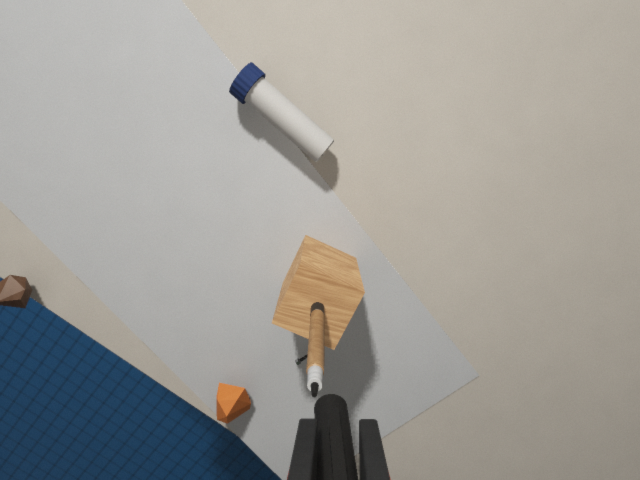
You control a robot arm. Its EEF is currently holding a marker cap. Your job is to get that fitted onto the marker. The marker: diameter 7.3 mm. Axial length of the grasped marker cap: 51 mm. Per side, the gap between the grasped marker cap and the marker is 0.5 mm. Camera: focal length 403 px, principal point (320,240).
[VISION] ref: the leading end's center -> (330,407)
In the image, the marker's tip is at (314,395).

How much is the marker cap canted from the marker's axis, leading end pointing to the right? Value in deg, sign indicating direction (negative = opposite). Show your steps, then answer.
Leading end at (330,407)
20 mm back along its center line: (334,449)
If it were straight, that would be at (331,448)
The difference has a component of 2.9 px to the right
At about 3.12 px/mm, that's 2.9 / 3.12 = 0.9 mm
Its back end leans asin(0.9 / 20) = 3° that way, so its leading end points to the left
Answer: -3

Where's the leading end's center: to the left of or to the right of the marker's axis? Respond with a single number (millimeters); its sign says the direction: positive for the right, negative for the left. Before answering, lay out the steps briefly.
Leading end at (330,407), marker at (314,395)
Gap along the axis ≈ 19.1 mm
Pushed straight on, it lands at (329,377)
Its miss has a component of 15.5 px to the right
Scale that way ≈ 2.39 px/mm
Offset = 15.5 / 2.39 = 6.5 mm
Answer: 6.5

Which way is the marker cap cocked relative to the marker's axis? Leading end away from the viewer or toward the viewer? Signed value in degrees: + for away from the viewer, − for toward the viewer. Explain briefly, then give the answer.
If it were straight, the marker cap would be seen about 38° from end-on
It's seen about 38° from end-on
Its back end leans 38 - 38 = 0°
Answer: 0

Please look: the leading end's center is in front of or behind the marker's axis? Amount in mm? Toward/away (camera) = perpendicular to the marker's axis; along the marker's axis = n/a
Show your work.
Leading end at (330,407), marker at (314,395)
Gap along the axis ≈ 19.1 mm
Pushed straight on, it lands at (329,377)
Its miss has a component of 18.2 px toward the viewer
Scale that way ≈ 2.09 px/mm
Offset = 18.2 / 2.09 = 8.7 mm
Answer: in front, 8.7 mm
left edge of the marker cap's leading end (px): (314,408)
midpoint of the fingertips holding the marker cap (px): (338,459)
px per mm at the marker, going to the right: 2.4
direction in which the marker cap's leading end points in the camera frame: [-0.04, -0.26, 0.96]
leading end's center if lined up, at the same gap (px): (313,427)
